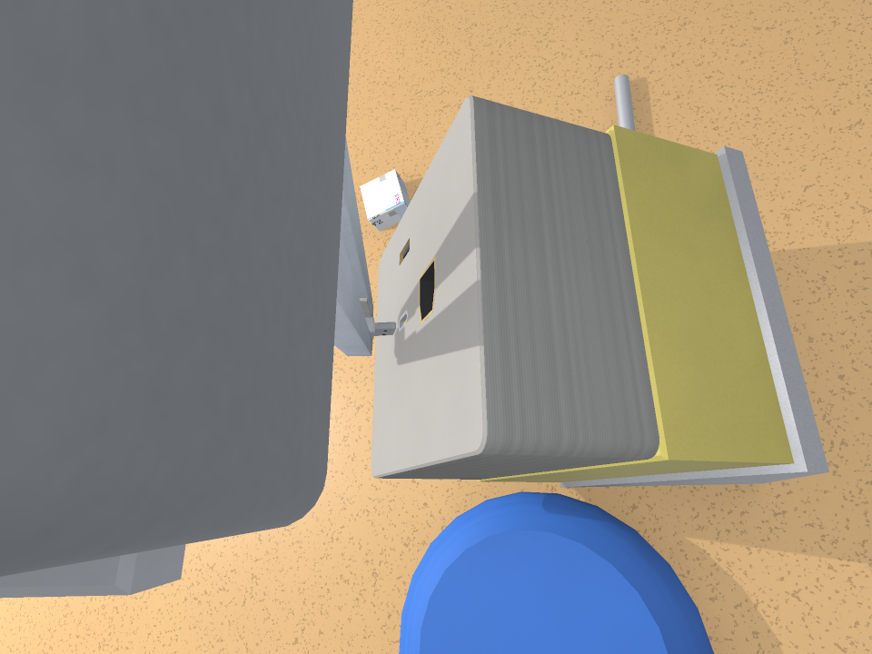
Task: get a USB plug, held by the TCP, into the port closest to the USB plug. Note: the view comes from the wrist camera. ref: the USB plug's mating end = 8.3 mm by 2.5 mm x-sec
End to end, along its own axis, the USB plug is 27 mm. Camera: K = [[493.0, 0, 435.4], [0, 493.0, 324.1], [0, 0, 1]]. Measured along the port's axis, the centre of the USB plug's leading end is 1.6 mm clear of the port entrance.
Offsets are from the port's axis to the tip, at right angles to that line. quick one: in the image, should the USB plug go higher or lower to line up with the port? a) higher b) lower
a
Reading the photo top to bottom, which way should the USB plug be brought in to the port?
Toward the top
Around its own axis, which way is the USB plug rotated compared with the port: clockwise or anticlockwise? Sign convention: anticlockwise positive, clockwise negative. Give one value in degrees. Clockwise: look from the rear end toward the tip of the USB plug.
0
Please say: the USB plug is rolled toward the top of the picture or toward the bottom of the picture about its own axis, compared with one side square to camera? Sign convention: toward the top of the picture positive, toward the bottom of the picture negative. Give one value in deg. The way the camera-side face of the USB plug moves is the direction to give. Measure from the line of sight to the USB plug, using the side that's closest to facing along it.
18
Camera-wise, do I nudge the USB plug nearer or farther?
nearer
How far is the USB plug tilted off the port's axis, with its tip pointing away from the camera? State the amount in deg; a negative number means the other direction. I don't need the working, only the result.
-4
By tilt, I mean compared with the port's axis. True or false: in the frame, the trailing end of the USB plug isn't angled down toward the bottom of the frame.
False
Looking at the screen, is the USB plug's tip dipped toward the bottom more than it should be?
No
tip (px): [394, 328]
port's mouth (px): [403, 321]
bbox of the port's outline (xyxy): [399, 313, 406, 327]
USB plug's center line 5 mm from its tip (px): [379, 329]
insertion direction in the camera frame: [0.94, 0.11, 0.32]
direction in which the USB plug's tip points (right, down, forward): [0.97, -0.05, 0.24]
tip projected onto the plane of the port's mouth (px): [399, 329]
